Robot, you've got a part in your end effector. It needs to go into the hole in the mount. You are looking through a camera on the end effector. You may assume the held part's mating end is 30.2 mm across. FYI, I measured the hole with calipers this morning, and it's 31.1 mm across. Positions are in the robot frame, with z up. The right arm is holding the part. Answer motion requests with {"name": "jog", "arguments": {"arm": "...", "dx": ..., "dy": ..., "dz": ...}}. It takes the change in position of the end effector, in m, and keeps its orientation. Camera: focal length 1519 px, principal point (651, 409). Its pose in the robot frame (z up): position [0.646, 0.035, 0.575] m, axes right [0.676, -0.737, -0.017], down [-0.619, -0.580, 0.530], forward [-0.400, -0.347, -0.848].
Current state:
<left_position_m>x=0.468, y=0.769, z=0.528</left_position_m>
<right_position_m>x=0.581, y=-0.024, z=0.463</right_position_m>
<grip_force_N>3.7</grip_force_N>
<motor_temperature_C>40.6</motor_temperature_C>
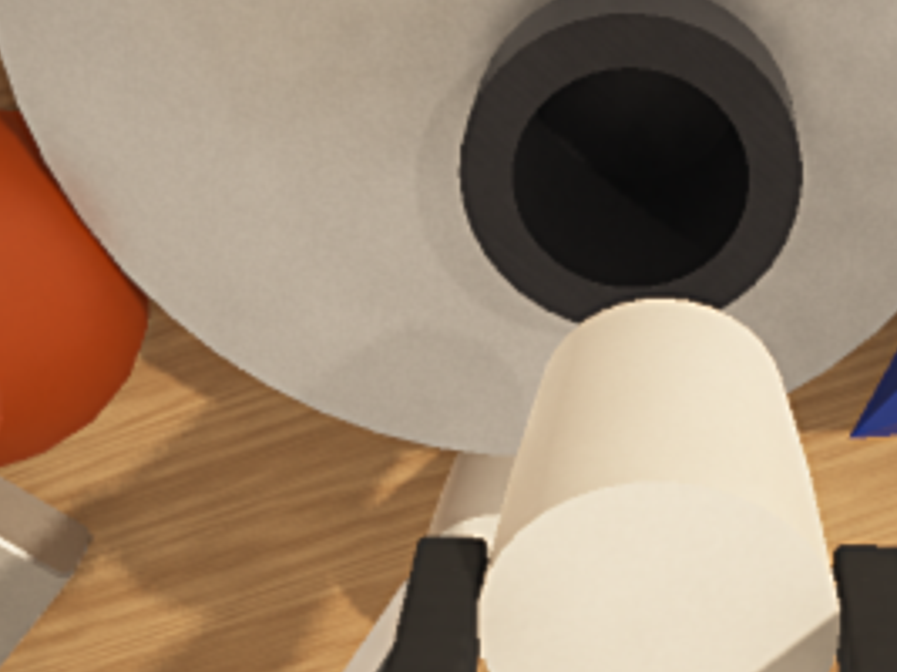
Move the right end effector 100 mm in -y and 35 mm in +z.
{"name": "jog", "arguments": {"arm": "right", "dx": 0.000, "dy": -0.100, "dz": 0.035}}
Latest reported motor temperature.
40.6 C
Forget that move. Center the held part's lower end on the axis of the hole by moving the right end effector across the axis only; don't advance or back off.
{"name": "jog", "arguments": {"arm": "right", "dx": 0.002, "dy": 0.008, "dz": 0.000}}
